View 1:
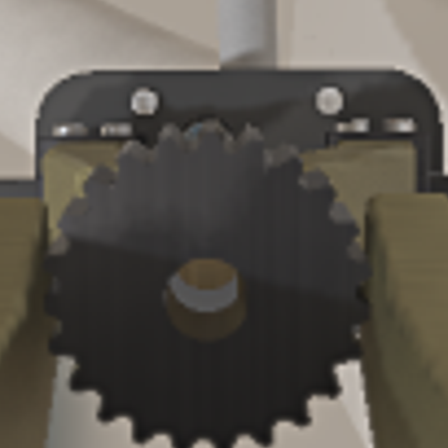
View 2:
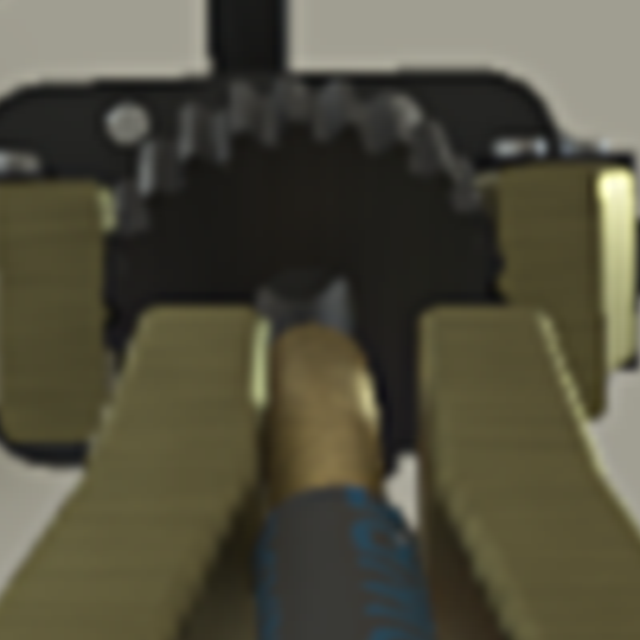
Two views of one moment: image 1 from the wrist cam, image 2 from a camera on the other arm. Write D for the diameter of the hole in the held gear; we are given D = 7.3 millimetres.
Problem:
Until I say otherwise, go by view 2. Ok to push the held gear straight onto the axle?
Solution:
Yes. It's lined up and straight, so slide it straight on.
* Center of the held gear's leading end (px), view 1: [206, 274]
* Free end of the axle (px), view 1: [207, 256]
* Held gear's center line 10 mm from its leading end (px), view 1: [207, 297]
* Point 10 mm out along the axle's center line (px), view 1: [207, 276]
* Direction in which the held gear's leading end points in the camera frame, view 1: [0.02, -0.16, 0.99]
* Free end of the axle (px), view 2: [312, 372]
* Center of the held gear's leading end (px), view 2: [305, 314]
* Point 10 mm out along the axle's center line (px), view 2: [304, 313]
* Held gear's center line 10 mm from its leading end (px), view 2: [299, 262]
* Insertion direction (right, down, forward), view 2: [0.06, 0.40, -0.91]
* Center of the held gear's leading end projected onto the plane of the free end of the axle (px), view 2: [313, 371]
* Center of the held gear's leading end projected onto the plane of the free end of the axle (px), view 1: [206, 255]
